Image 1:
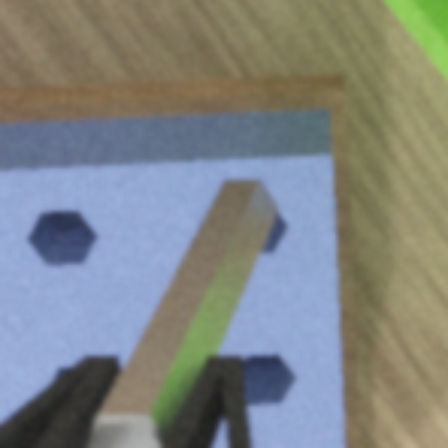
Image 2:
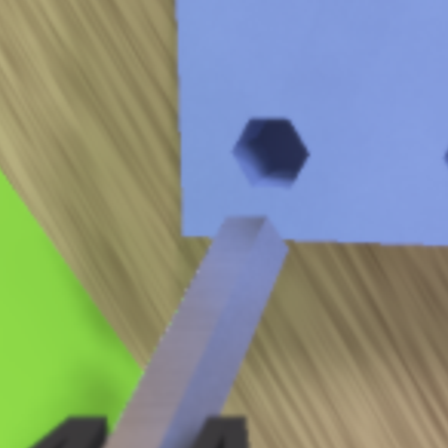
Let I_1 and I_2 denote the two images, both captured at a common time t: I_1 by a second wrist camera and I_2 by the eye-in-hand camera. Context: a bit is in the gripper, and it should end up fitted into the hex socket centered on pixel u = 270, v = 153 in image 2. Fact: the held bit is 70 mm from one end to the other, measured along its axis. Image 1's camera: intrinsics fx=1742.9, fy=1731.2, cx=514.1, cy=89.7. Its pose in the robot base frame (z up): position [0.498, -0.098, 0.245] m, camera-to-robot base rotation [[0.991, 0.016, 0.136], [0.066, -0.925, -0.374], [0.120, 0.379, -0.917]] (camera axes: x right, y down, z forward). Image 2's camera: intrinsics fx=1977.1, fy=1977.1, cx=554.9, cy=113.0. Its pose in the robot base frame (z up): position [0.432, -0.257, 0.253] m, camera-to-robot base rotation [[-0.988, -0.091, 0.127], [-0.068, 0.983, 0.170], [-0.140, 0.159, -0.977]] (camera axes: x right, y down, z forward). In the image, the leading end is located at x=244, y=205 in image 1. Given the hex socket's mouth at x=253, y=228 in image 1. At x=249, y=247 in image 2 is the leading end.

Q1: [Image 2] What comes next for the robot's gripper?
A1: Swing the bit's tail end 7.4° to the left and 6.6° toward the top of the picture, pivoting on its leading end. Move the bit 9.1 mm toward the top of the picture. Then guide it straight in.

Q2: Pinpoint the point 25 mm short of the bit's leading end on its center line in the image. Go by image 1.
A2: x=211, y=276

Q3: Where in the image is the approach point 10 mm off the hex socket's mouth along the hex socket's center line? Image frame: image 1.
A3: x=252, y=261

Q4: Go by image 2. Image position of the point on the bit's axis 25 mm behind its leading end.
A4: x=211, y=328

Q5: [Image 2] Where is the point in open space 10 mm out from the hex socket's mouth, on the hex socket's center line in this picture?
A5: x=246, y=168

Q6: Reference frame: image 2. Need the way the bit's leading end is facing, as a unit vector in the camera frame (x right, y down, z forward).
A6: [0.01, -0.27, 0.96]

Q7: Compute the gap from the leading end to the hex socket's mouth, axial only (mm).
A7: 11.3

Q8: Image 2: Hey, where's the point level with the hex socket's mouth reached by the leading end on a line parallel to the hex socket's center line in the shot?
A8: x=276, y=226

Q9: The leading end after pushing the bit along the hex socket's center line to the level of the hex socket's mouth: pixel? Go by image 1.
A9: x=246, y=170
